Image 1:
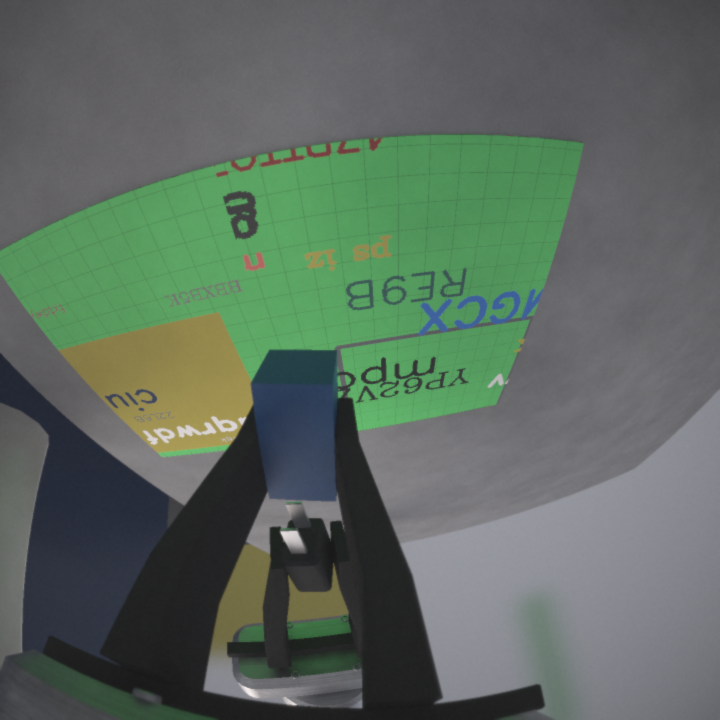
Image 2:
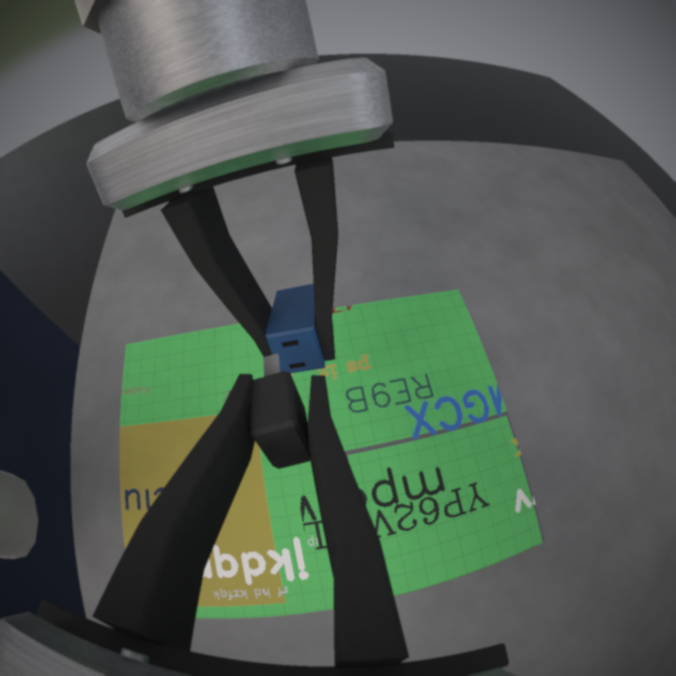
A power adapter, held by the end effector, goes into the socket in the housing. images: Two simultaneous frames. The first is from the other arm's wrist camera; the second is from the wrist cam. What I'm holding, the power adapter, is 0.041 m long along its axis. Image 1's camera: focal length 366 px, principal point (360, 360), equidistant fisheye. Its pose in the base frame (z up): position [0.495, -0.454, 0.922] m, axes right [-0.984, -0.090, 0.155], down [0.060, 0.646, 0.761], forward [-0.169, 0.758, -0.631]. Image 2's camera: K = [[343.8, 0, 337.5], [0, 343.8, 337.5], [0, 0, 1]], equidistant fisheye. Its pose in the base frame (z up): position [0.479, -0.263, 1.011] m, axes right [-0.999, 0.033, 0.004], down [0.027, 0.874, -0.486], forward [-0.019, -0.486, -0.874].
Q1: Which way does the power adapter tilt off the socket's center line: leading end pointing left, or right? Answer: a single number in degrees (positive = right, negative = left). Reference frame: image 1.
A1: -9.7
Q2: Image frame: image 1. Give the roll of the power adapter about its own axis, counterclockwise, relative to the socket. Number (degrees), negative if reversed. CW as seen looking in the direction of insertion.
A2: 1.4
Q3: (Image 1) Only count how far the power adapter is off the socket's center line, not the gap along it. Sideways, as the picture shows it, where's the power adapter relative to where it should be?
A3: Too far left
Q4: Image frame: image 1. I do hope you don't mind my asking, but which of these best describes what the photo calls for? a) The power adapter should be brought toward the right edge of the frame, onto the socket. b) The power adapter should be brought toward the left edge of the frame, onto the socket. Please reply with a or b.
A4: a
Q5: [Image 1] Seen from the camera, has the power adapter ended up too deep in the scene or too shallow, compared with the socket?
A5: Too shallow
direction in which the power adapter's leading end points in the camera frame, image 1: [-0.15, -0.88, -0.46]
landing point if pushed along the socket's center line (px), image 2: (279, 347)
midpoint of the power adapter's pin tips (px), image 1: (291, 515)
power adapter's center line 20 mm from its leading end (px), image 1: (304, 545)
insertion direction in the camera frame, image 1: [0.01, -0.91, -0.40]
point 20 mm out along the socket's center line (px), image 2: (290, 384)
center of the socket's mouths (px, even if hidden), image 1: (303, 478)
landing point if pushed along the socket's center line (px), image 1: (286, 488)
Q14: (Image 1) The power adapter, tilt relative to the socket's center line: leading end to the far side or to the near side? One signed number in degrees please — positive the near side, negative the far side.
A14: 1.6
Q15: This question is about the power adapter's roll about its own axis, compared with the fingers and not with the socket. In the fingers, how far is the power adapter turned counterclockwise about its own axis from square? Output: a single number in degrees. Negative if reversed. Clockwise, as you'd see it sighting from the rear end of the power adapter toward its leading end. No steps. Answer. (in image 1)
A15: 12.9
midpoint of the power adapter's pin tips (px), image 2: (275, 367)
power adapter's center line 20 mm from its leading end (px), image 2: (279, 402)
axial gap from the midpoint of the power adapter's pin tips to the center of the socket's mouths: 14.2 mm
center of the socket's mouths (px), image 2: (293, 354)
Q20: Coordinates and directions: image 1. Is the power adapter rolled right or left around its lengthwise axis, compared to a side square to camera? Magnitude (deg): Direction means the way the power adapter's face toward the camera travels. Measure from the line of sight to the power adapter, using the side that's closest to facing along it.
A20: 26.6° left
